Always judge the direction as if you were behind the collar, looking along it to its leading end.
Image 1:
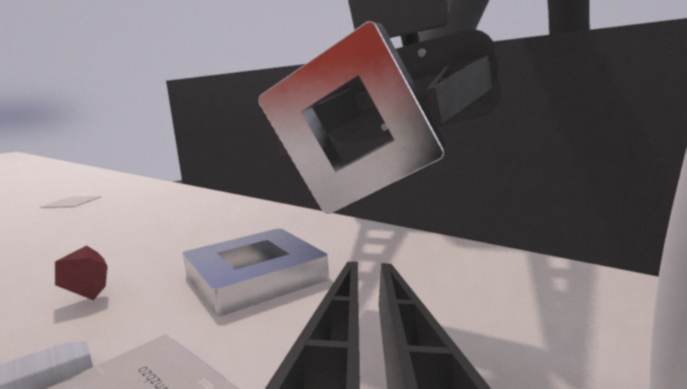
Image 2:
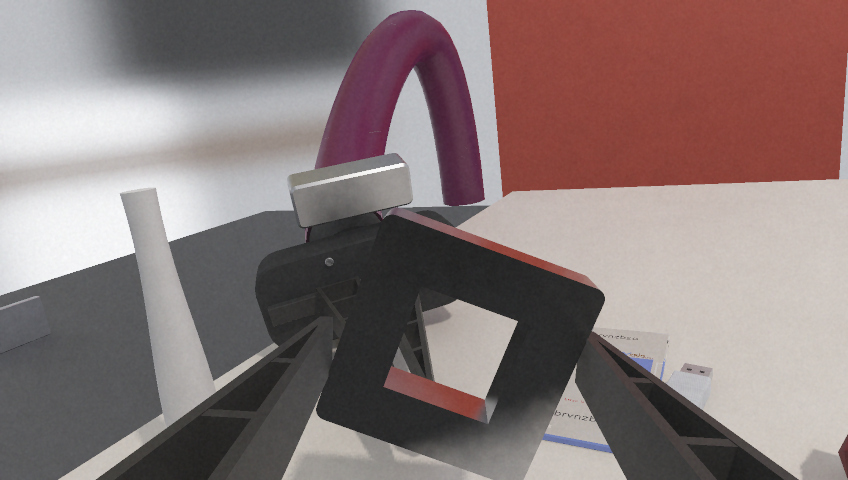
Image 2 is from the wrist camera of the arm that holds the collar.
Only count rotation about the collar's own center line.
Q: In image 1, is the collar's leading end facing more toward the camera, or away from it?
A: Toward
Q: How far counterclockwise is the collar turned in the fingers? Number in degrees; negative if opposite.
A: -17
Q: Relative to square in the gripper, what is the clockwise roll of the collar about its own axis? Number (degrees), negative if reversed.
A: 17
